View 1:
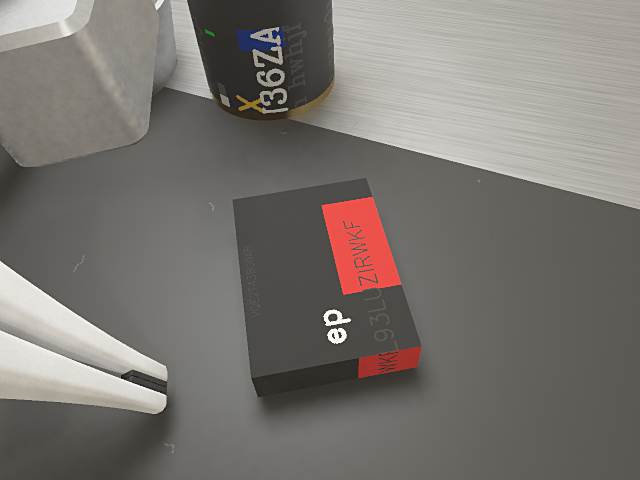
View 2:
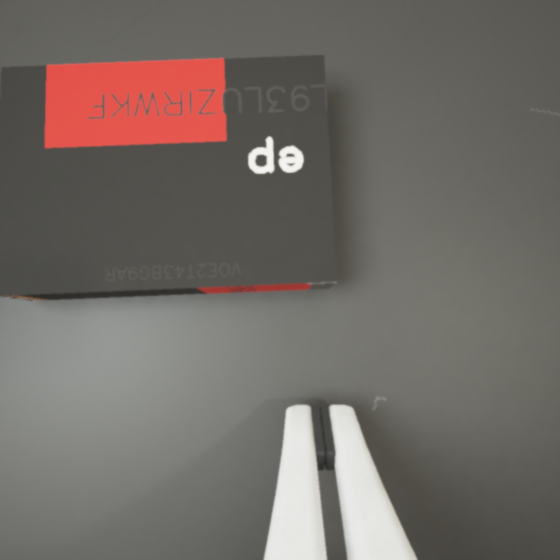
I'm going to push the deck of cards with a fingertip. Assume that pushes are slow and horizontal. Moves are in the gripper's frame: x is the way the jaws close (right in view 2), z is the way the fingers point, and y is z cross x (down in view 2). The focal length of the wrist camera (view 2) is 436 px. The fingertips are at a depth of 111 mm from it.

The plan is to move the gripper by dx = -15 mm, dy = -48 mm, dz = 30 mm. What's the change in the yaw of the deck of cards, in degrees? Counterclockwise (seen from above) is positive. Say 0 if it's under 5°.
19

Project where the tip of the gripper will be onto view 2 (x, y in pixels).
(261, 195)

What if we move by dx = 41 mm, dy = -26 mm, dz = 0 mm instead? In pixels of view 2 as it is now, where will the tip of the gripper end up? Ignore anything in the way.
(501, 323)
